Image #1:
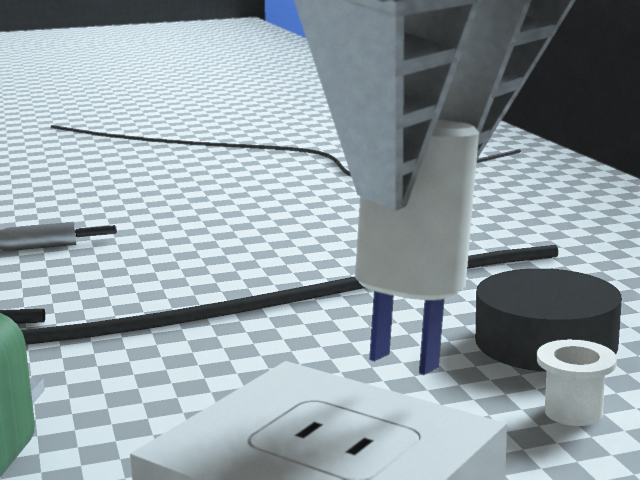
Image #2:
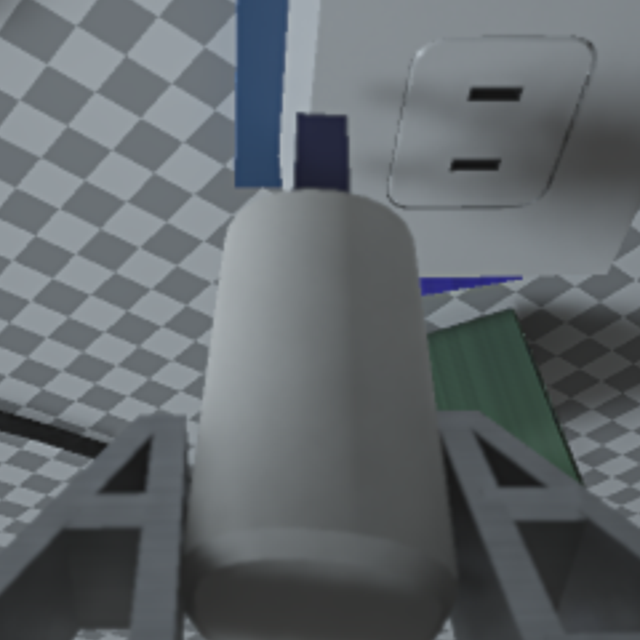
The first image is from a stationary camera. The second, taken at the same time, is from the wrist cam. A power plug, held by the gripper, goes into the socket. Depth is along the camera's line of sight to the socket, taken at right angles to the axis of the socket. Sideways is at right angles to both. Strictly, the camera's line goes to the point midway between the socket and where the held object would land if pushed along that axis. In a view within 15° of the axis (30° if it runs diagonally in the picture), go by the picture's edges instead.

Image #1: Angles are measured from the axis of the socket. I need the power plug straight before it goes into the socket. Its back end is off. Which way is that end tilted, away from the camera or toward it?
Away from the camera.

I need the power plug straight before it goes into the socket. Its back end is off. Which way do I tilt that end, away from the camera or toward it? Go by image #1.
Toward the camera.

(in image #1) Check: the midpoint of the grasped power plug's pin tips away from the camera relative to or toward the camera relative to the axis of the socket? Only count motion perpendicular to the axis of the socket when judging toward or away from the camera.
away

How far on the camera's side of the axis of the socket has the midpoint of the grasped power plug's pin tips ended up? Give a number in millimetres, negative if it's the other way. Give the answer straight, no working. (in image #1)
-19.5

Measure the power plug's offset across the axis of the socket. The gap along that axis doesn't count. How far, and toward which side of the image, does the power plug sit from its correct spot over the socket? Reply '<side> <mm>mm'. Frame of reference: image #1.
right 15.1mm
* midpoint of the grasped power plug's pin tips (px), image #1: (403, 365)
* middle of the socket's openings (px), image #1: (333, 438)
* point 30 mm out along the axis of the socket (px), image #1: (330, 302)
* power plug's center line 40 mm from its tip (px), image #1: (417, 187)
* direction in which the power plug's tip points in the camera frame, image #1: [-0.05, 0.98, 0.21]
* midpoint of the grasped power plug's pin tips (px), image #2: (317, 155)
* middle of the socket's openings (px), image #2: (484, 130)
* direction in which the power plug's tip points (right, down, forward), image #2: [0.09, -0.62, 0.78]
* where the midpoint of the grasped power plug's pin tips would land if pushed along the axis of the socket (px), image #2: (311, 120)
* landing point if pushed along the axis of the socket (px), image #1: (403, 395)
